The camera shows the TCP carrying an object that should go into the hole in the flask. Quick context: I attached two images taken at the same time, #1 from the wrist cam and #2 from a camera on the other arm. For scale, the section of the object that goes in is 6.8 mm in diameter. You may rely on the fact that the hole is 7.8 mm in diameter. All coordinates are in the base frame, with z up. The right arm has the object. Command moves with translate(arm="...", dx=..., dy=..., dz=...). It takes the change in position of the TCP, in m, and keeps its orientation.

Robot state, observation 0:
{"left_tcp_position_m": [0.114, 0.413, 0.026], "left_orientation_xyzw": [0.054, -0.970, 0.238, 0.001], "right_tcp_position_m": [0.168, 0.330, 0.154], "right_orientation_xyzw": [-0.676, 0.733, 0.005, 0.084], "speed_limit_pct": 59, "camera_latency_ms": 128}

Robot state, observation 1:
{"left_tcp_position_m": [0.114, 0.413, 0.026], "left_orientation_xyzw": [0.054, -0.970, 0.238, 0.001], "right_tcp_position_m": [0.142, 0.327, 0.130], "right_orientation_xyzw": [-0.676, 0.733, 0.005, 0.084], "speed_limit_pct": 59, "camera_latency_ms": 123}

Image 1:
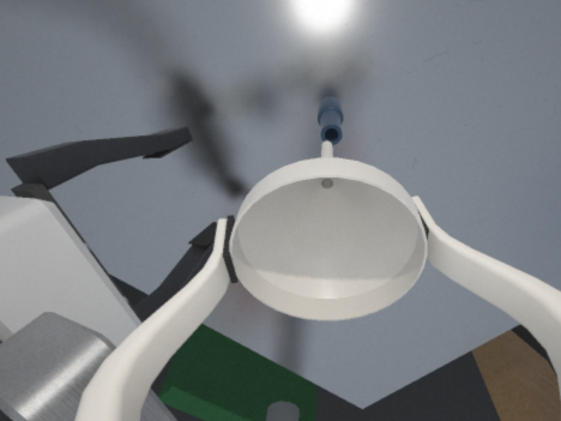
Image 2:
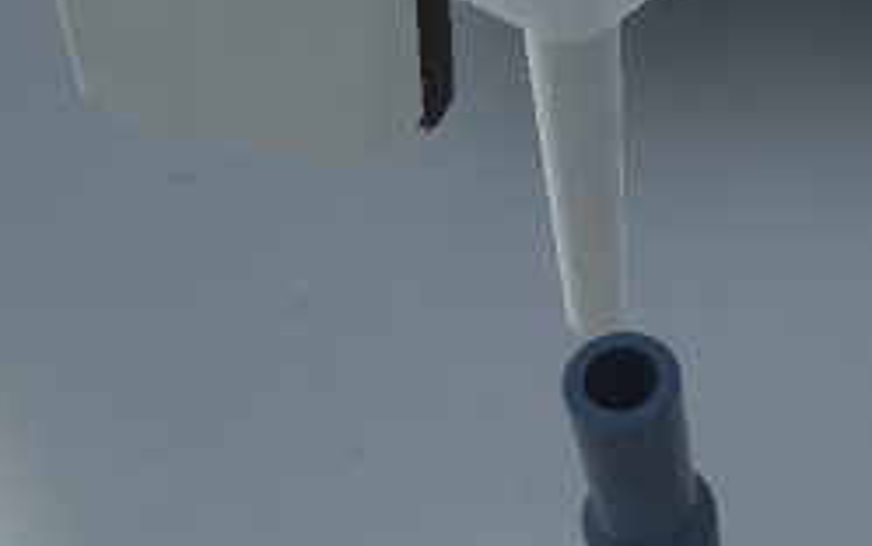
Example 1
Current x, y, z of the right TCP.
[0.142, 0.327, 0.130]
